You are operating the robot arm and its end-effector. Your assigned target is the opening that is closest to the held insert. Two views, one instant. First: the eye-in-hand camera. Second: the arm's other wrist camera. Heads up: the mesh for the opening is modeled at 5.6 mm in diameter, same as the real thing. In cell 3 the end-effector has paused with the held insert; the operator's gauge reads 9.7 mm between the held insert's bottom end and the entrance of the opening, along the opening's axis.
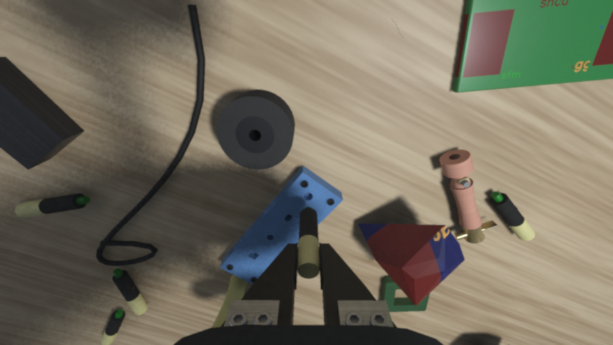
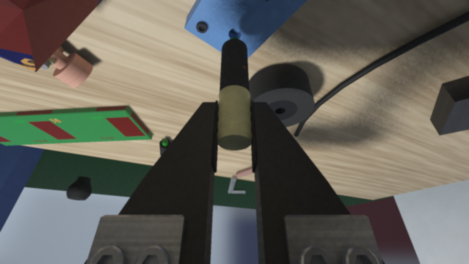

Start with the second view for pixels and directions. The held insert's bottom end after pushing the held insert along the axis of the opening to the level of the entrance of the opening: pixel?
(234, 27)
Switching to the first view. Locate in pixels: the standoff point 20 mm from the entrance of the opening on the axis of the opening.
(308, 216)
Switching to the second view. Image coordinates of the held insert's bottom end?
(234, 42)
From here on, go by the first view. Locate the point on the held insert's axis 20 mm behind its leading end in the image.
(308, 232)
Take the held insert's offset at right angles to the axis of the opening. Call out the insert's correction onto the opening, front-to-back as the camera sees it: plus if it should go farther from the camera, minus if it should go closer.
-3.0 mm
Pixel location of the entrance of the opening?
(308, 196)
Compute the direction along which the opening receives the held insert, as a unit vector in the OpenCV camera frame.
[0.01, -0.46, 0.89]
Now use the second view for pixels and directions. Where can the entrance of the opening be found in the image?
(234, 34)
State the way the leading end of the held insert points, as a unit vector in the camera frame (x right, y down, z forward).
[0.00, -0.86, 0.51]
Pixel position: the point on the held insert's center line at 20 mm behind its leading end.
(234, 78)
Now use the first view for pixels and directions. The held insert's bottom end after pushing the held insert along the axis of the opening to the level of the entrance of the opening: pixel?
(308, 200)
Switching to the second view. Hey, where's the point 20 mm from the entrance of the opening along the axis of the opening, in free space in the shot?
(234, 65)
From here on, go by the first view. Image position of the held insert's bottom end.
(308, 209)
